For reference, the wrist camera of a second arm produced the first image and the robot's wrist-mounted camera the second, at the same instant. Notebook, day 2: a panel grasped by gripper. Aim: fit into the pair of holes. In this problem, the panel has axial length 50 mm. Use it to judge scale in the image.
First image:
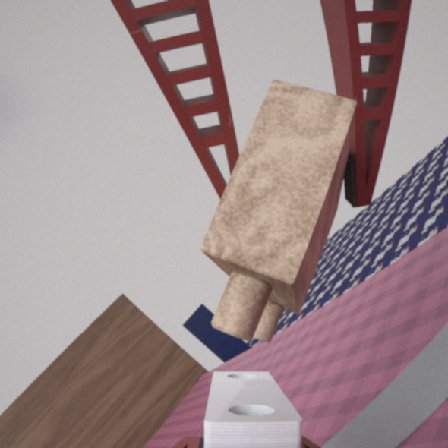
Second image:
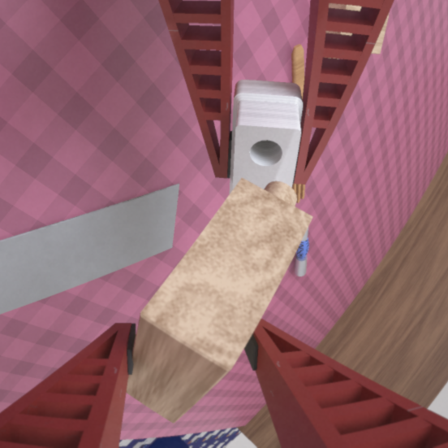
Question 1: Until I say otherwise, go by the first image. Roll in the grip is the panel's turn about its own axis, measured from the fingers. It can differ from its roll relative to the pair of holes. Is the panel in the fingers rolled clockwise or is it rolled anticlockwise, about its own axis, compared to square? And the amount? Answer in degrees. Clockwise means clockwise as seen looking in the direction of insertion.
clockwise, 9°
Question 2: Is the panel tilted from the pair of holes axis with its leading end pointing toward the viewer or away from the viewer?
toward
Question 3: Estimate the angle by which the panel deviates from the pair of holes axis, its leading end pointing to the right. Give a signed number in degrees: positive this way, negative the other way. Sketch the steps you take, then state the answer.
Leading end at (246, 336)
50 mm back along its center line: (314, 159)
If it were straight, that would be at (245, 145)
The difference has a component of 68.6 px to the right
At about 3.72 px/mm, that's 68.6 / 3.72 = 18.4 mm
Its tail end leans asin(18.4 / 50) = 22° that way, so its leading end points to the left
Answer: -22
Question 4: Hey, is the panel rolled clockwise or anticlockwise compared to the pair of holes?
clockwise
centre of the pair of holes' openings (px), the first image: (245, 389)
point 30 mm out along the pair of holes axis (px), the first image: (246, 269)
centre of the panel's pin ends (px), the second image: (258, 238)
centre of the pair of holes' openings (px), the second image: (259, 206)
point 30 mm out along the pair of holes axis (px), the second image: (254, 287)
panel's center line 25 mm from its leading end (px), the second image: (216, 305)
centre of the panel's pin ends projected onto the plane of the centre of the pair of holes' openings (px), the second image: (259, 205)
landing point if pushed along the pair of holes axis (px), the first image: (245, 389)
